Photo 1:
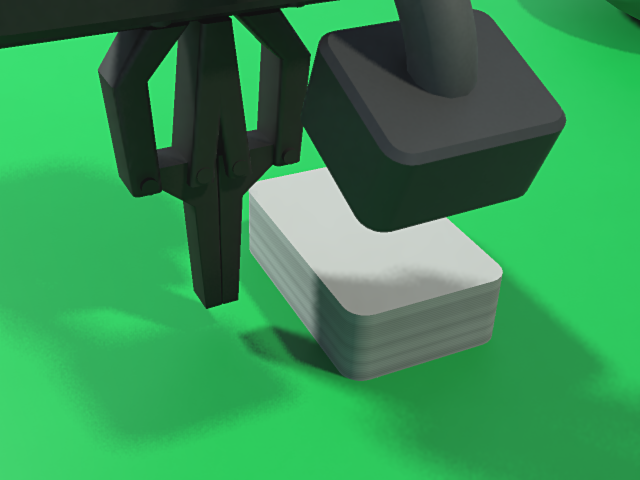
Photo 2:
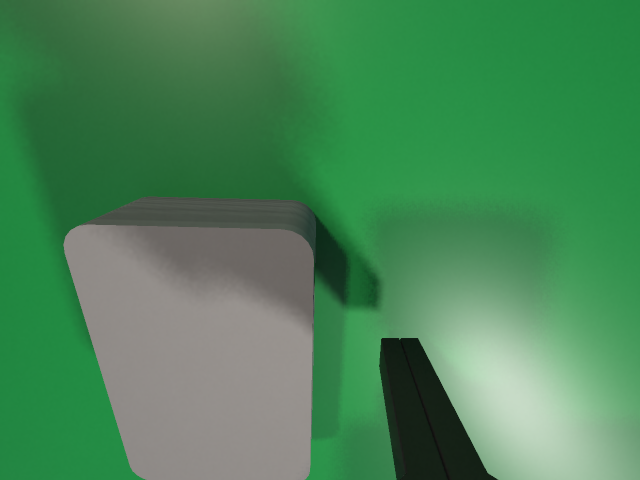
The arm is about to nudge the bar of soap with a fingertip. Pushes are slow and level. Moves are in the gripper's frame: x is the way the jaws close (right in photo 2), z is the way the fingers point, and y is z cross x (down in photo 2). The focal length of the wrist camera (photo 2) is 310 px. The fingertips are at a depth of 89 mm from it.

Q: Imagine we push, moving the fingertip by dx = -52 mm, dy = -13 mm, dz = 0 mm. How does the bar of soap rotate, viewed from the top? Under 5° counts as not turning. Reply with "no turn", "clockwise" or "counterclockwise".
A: counterclockwise

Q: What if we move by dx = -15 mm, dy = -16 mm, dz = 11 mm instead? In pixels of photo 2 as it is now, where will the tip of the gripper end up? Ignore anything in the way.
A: (346, 285)

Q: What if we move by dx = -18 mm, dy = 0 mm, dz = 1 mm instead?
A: (335, 350)
